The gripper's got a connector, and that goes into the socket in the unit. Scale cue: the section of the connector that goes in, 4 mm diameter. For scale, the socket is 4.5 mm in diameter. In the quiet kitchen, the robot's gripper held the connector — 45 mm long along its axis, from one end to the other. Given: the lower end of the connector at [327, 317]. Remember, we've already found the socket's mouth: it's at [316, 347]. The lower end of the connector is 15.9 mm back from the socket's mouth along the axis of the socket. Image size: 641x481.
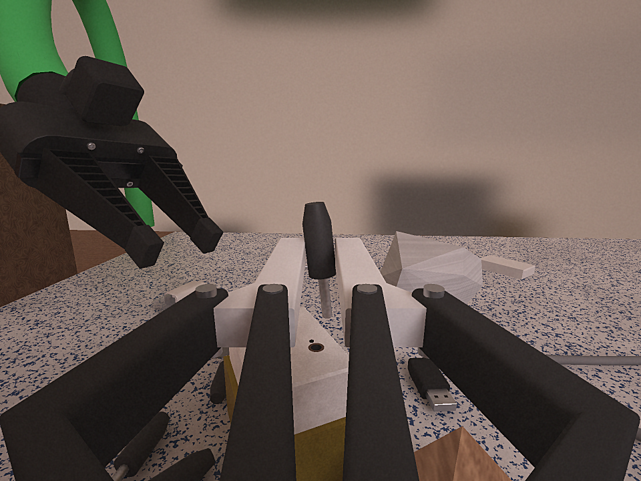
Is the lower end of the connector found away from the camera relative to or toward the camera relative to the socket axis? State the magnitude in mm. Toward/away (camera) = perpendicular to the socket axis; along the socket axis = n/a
Toward, 3.9 mm
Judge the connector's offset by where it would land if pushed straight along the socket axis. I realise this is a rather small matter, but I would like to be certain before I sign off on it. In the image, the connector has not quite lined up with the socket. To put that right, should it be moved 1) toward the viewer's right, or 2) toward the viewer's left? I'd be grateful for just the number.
2
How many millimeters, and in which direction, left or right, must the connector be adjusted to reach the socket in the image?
4.5 mm, left
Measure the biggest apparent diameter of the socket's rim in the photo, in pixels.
11 px
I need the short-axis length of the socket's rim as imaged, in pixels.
6 px
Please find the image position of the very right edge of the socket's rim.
[321, 347]
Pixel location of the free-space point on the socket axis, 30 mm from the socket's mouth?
[316, 279]
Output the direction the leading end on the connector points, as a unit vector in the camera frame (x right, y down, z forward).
[0.11, 0.96, 0.24]
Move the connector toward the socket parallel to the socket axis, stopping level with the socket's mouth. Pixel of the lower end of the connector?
[327, 352]
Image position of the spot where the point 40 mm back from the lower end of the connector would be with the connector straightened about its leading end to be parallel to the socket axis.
[328, 217]
